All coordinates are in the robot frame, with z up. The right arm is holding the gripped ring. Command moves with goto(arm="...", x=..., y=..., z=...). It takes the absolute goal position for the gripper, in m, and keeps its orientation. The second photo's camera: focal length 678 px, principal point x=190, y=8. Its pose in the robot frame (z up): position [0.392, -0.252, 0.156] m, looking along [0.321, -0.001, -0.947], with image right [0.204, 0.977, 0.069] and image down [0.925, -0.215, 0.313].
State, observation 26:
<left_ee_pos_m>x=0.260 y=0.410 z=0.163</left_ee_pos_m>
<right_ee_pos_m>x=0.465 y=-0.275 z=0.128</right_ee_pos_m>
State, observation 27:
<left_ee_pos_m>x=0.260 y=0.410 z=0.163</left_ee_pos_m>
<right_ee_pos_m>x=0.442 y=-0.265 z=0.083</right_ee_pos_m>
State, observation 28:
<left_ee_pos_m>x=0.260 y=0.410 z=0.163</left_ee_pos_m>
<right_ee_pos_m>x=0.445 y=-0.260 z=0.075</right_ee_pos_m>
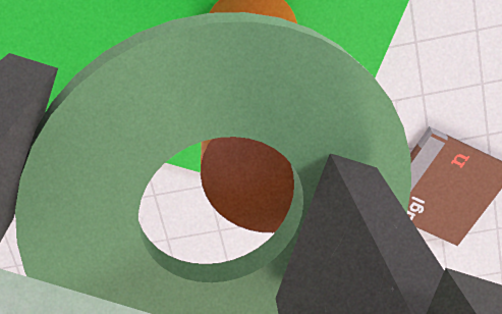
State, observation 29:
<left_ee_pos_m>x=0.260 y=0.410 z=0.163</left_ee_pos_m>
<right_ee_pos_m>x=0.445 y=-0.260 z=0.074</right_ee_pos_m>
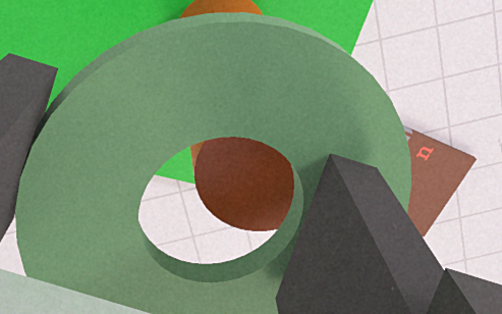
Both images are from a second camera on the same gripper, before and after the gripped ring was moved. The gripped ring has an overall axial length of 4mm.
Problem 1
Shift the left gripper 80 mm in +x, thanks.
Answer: goto(arm="left", x=0.340, y=0.410, z=0.163)
